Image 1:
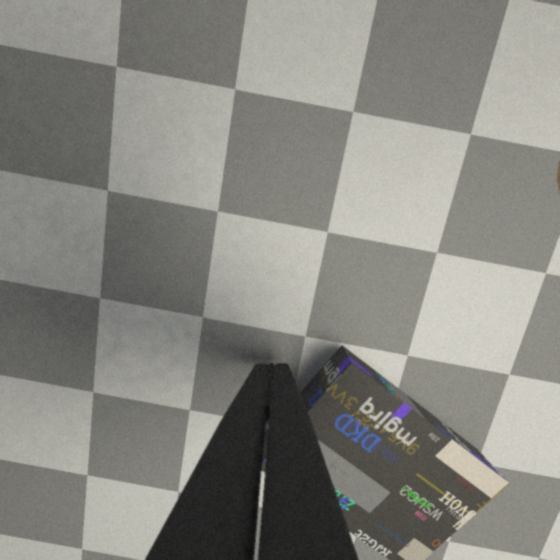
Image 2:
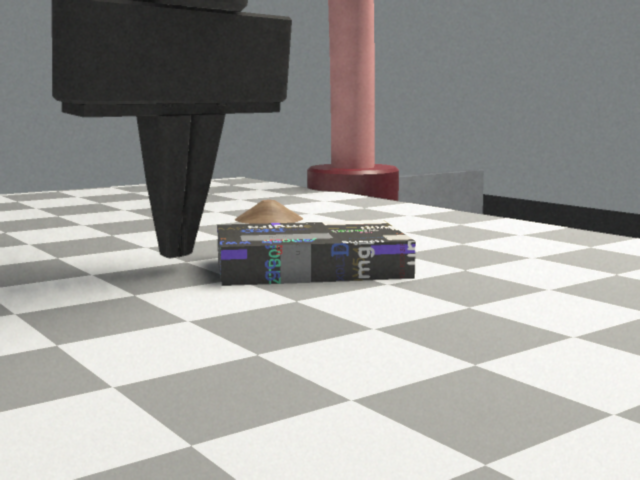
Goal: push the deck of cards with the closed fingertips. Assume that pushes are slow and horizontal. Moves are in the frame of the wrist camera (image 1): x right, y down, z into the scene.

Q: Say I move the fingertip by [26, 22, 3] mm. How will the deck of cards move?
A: It slides along with almost no turn.

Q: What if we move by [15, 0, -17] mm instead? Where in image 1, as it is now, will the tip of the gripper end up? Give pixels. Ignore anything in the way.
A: [306, 384]
